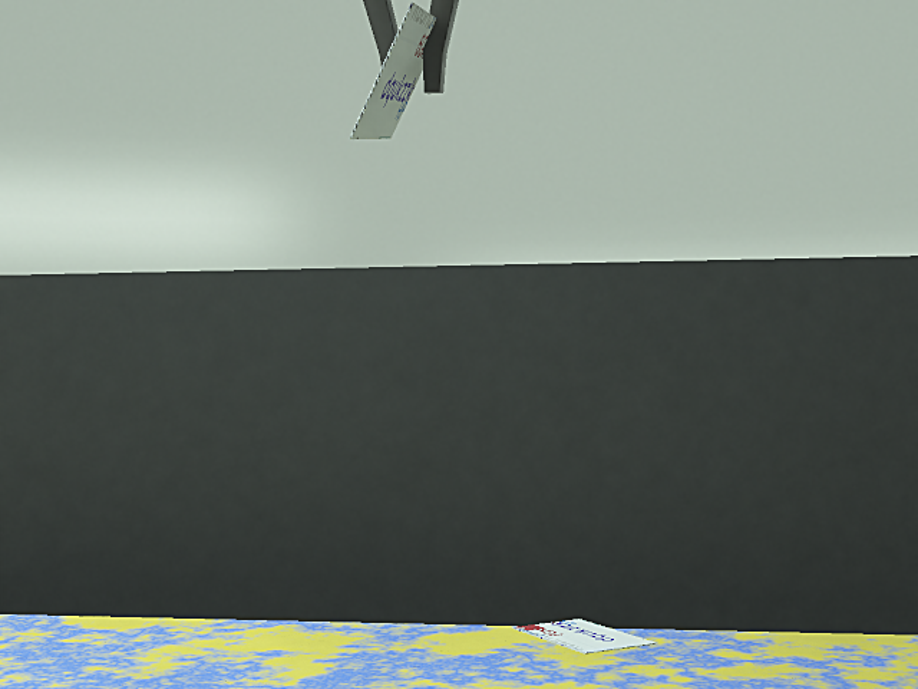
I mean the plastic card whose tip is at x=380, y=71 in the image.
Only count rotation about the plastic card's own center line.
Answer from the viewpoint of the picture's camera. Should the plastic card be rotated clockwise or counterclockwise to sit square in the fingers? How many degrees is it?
counterclockwise, 28°
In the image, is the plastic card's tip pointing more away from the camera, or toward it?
toward
